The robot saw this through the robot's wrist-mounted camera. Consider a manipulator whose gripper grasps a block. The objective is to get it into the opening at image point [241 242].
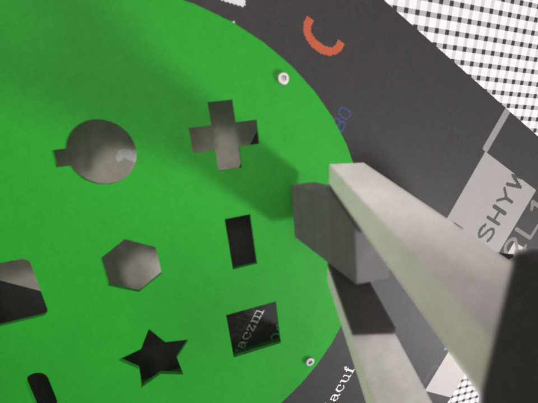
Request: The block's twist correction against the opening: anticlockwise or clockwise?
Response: The twist correction is anticlockwise.
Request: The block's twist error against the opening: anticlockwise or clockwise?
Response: The twist error is clockwise.
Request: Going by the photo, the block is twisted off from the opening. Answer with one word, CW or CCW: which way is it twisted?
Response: CW
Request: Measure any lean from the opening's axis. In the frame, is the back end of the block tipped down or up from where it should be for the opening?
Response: up
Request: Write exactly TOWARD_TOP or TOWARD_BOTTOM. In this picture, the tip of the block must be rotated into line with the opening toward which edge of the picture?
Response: TOWARD_TOP
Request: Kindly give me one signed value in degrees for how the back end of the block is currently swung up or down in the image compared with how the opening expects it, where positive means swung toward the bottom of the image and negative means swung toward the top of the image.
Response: -5°
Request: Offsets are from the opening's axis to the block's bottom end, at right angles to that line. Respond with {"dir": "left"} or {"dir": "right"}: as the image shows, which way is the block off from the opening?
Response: {"dir": "right"}
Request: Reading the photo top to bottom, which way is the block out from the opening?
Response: Toward the top
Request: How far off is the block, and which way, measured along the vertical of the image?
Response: 17.2 mm toward the top
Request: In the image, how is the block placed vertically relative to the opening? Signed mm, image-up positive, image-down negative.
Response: +17.2 mm
